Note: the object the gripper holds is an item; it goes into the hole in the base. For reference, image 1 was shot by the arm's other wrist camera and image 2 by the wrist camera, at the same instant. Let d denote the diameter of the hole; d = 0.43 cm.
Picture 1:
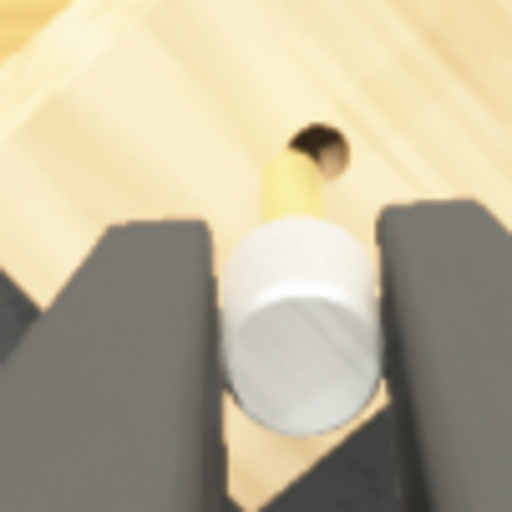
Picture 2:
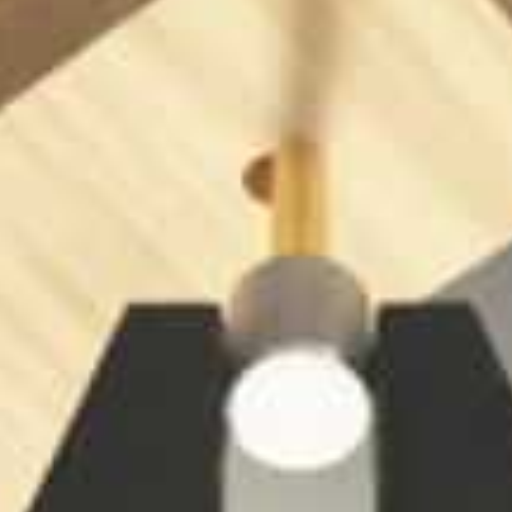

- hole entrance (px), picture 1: (318, 154)
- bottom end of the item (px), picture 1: (290, 181)
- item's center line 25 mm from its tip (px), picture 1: (301, 336)
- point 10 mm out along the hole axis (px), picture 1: (324, 209)
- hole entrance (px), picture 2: (272, 179)
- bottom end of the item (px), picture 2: (299, 162)
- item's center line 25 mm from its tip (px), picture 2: (299, 373)
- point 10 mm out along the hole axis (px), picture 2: (270, 257)
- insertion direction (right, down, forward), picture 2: [0.00, -0.41, 0.91]
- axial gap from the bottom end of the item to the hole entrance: 0.3 mm
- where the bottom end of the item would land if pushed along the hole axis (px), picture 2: (299, 160)
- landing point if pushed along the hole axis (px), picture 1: (290, 179)
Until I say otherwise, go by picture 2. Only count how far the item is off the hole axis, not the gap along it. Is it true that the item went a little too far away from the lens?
No
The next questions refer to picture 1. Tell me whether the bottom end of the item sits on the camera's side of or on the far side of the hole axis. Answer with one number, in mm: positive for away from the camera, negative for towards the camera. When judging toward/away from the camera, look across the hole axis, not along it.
1.6
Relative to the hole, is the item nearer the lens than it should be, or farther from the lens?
Farther
